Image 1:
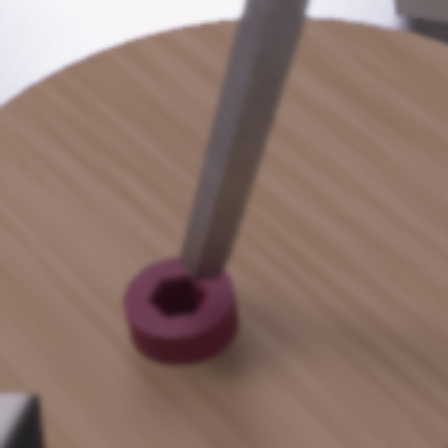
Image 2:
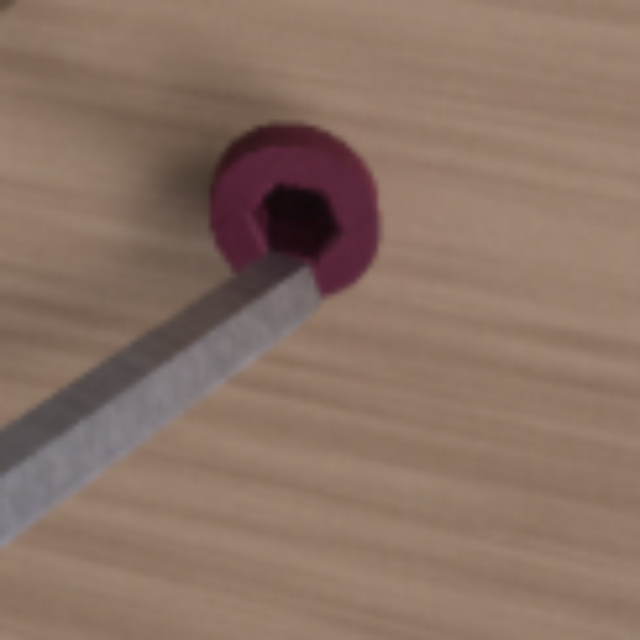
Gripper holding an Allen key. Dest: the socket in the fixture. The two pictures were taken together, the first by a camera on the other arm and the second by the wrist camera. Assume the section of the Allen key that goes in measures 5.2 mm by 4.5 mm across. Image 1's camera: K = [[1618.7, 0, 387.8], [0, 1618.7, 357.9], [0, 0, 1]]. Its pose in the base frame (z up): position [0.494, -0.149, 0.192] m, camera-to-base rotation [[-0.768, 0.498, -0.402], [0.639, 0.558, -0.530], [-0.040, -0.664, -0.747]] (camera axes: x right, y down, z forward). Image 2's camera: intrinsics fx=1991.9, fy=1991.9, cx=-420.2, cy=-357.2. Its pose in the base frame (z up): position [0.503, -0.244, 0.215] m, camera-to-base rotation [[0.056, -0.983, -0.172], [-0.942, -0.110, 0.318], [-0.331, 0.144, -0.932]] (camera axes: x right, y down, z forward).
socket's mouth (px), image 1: (178, 295)
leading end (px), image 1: (204, 260)
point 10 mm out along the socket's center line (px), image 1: (164, 223)
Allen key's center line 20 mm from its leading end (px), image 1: (231, 165)
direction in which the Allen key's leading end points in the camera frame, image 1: [-0.22, 0.37, 0.90]
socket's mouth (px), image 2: (293, 223)
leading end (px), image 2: (287, 286)
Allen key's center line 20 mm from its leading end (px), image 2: (145, 386)
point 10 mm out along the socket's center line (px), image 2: (294, 287)
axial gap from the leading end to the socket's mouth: 2.6 mm
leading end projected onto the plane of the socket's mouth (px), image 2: (287, 270)
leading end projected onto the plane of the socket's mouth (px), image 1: (207, 279)
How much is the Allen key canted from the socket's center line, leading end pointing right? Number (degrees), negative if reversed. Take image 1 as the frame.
-11
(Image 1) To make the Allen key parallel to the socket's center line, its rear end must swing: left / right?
left
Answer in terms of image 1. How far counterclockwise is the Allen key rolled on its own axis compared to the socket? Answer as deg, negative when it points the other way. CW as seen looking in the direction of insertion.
0
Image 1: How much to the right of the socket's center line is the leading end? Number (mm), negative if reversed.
+3.1
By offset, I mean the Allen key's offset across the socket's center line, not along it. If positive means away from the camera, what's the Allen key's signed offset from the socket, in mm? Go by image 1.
+1.6 mm
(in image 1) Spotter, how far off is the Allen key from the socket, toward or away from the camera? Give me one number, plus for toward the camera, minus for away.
-1.6 mm
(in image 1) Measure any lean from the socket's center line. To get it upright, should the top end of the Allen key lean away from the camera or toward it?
away
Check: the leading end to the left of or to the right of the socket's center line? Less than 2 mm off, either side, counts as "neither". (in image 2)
neither
